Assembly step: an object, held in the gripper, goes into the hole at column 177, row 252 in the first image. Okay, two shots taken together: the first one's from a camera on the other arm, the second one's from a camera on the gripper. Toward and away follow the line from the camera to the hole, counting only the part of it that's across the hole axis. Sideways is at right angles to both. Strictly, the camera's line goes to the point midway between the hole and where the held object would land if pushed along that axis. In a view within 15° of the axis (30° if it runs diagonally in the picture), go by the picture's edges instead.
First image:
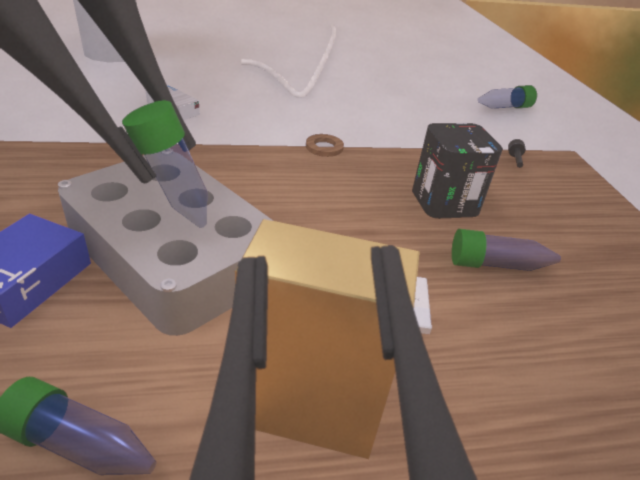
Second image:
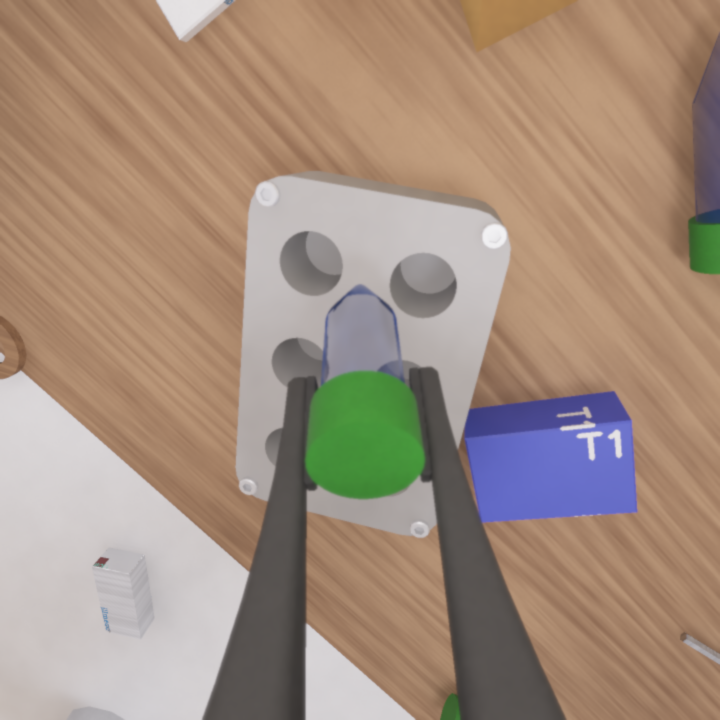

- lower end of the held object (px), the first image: (202, 225)
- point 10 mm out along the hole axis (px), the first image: (176, 235)
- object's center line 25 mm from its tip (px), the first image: (181, 181)
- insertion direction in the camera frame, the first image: [-0.09, 0.78, 0.62]
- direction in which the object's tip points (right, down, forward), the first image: [0.25, 0.76, 0.60]
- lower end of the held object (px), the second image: (360, 291)
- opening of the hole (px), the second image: (422, 286)
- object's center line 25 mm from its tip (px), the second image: (361, 347)
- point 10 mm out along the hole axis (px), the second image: (419, 296)
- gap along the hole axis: 6.9 mm
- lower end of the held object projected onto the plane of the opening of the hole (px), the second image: (364, 284)
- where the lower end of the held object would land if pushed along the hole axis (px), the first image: (203, 236)

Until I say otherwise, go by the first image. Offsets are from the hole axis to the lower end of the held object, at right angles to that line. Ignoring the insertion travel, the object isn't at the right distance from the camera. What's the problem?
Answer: It's too far from the camera.

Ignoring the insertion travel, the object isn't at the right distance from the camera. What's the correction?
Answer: Bring it closer to the camera.

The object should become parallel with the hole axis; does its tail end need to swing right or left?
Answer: right

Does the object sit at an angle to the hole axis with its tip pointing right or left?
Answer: right

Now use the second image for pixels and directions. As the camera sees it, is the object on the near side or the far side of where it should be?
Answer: the far side
